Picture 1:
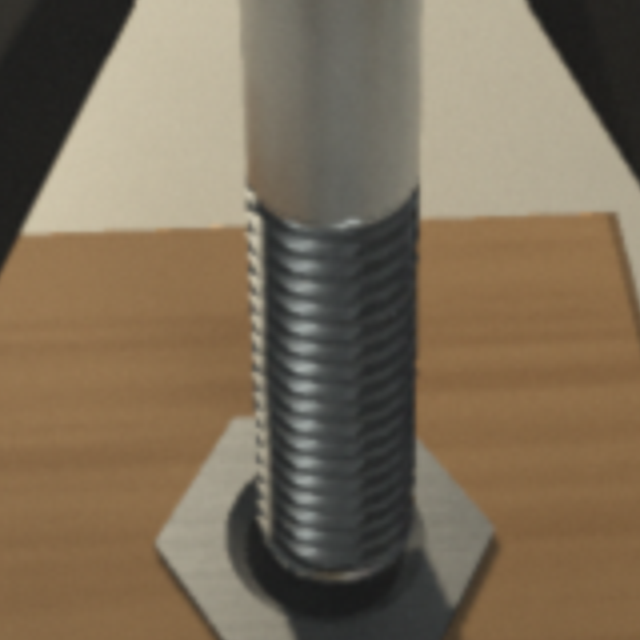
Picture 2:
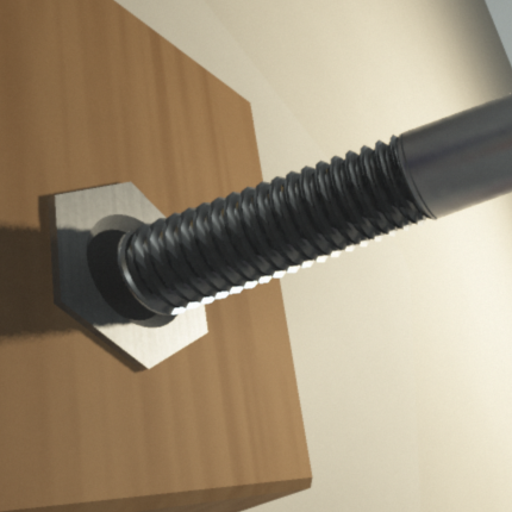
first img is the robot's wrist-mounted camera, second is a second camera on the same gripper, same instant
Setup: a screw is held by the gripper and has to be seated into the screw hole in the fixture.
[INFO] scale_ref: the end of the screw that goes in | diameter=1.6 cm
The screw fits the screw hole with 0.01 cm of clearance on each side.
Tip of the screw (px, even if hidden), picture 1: [336, 520]
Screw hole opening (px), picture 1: [325, 535]
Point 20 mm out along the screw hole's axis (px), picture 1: [329, 403]
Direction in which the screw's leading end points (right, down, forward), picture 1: [0.03, 0.84, 0.53]
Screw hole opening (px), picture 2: [139, 270]
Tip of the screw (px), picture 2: [152, 272]
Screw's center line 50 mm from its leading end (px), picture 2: [432, 171]
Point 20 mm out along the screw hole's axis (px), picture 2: [249, 232]
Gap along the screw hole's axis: 2.2 mm
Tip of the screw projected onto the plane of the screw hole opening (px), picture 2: [140, 277]
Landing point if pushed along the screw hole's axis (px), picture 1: [336, 534]
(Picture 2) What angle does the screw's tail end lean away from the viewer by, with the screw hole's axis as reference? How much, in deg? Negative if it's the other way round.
+2
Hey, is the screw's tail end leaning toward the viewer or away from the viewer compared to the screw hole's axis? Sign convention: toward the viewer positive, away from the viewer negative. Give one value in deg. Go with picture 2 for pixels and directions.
-2
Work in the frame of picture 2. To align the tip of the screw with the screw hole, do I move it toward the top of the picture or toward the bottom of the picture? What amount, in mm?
Up, 1.0 mm
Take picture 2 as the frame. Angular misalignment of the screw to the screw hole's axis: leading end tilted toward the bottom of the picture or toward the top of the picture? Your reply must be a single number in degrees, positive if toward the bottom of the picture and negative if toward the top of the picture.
+1
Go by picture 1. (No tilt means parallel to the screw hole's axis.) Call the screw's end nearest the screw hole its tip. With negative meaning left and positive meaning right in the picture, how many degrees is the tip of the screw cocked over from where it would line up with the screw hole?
2°
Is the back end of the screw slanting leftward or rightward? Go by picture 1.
It slants leftward.
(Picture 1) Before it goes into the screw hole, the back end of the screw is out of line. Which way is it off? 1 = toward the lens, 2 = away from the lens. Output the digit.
2
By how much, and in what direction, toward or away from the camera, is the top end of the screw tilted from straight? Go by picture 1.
2° away from the camera
